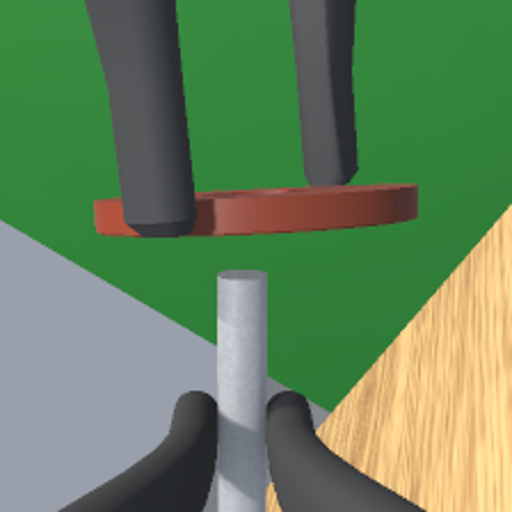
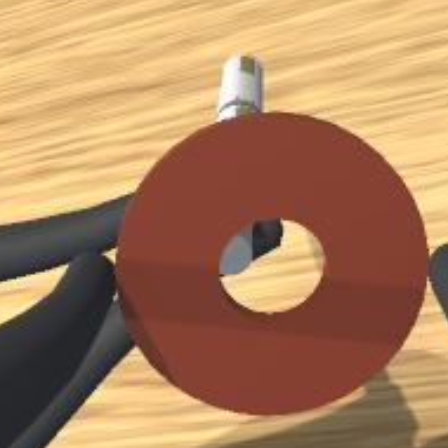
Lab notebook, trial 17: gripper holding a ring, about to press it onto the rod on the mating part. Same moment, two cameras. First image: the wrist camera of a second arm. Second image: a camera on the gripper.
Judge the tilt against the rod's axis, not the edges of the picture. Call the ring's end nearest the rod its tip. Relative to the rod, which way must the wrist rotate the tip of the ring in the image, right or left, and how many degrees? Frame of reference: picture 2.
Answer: Right, 4 degrees
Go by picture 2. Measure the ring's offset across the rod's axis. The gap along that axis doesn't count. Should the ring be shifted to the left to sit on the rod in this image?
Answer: Yes
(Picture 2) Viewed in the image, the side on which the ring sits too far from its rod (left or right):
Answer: Right
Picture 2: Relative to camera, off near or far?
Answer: Near
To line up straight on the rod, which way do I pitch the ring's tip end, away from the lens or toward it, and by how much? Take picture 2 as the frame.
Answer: Toward the lens, 6°
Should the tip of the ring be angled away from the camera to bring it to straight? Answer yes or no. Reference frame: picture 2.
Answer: no
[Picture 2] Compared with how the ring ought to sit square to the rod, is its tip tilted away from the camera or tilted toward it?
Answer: Away from the camera
